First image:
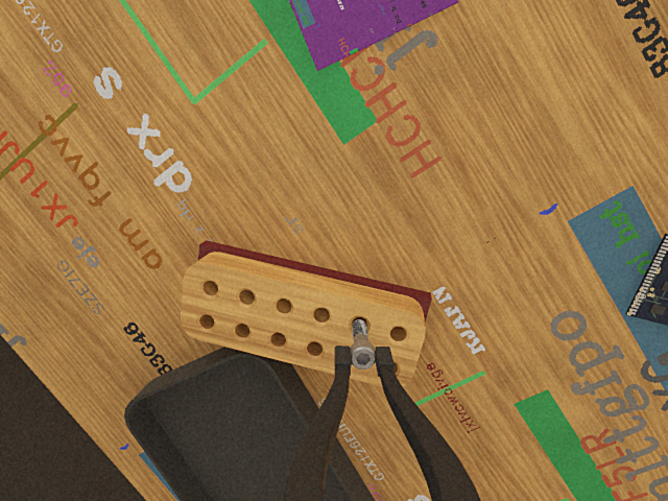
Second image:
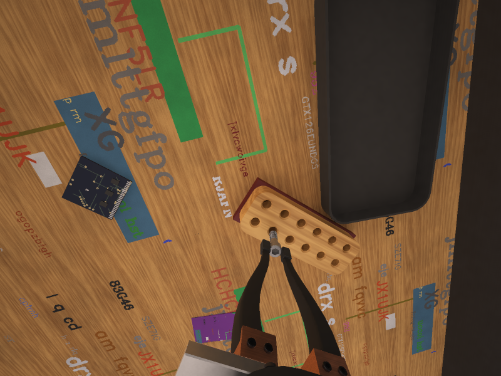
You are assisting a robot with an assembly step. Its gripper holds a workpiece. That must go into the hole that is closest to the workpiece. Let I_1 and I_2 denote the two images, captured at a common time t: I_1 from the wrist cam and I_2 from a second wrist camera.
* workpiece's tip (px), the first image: (359,325)
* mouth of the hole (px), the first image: (359,325)
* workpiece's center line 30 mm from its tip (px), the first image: (362,353)
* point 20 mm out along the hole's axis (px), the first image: (355,343)
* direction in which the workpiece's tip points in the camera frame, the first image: [0.00, -0.29, 0.96]
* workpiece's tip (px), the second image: (273,233)
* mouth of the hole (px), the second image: (273,231)
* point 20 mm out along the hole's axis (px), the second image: (277,241)
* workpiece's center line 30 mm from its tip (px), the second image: (274,248)
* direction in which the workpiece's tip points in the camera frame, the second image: [0.00, -0.29, 0.96]
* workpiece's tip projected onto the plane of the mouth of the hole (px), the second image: (272,232)
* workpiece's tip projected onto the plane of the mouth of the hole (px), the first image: (359,323)
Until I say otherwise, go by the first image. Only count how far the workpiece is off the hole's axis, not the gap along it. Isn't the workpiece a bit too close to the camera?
Yes
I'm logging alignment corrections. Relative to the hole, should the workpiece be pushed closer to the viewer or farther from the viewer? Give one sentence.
It should be pushed farther from the viewer.
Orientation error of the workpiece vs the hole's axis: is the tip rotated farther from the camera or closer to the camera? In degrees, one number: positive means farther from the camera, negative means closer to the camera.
2
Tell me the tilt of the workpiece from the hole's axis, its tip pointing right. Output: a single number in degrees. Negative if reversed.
-8
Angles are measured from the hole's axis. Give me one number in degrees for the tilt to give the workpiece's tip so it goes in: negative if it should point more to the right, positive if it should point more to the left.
-8°
